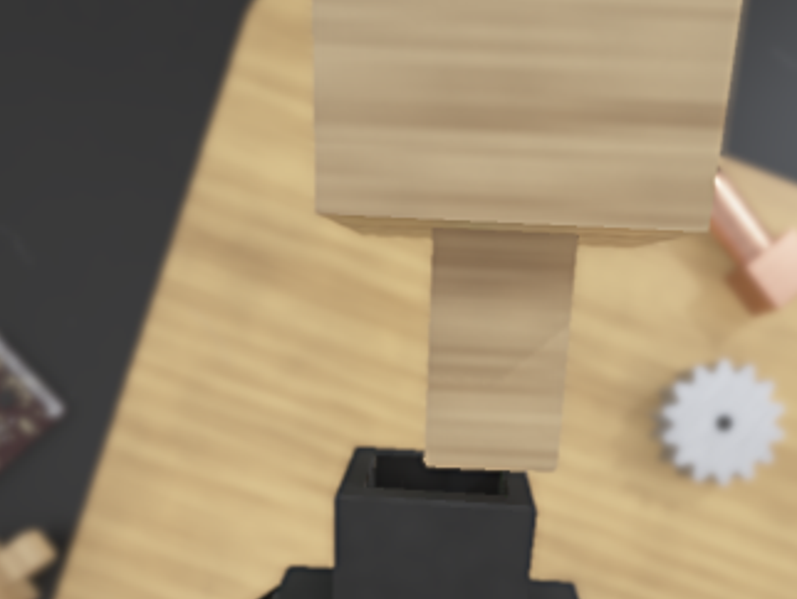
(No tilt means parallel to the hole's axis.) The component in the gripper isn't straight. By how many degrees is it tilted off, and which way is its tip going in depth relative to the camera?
6°, tip toward the camera

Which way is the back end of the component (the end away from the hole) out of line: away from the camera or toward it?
Away from the camera

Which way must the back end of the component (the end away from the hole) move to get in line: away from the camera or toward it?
Toward it

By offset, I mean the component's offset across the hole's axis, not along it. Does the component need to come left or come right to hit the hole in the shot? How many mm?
Left, 5 mm

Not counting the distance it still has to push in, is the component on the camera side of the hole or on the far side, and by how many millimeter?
On the camera side, 4 mm.
